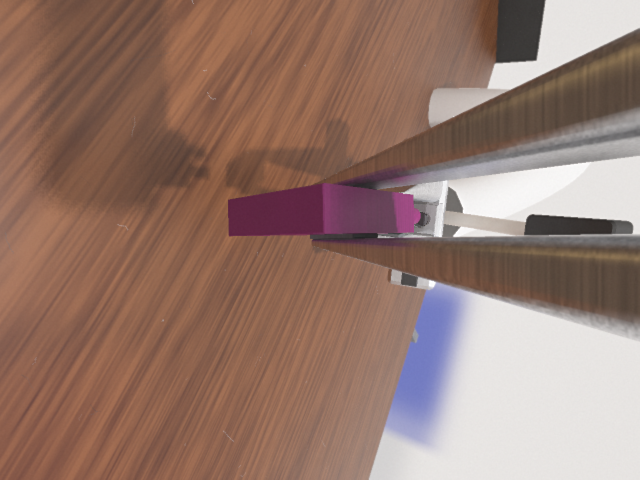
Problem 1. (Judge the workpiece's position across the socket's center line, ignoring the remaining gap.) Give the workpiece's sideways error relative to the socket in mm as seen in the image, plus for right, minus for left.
+3 mm
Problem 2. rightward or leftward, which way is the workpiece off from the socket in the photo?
rightward
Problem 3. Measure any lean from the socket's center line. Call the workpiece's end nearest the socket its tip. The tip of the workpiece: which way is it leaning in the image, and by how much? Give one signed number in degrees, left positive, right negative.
-22.7°
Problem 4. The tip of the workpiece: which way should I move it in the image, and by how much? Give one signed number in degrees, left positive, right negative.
22.7°
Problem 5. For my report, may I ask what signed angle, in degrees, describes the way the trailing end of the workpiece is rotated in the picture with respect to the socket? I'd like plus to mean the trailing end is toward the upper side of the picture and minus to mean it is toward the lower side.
+2.0°
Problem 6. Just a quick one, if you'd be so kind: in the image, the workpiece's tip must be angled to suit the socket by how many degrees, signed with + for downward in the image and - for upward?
-2.0°
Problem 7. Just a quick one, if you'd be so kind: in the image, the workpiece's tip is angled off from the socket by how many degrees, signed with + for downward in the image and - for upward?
+2.0°
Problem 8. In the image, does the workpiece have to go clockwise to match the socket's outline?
Yes.
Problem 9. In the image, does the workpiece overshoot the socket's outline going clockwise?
No.
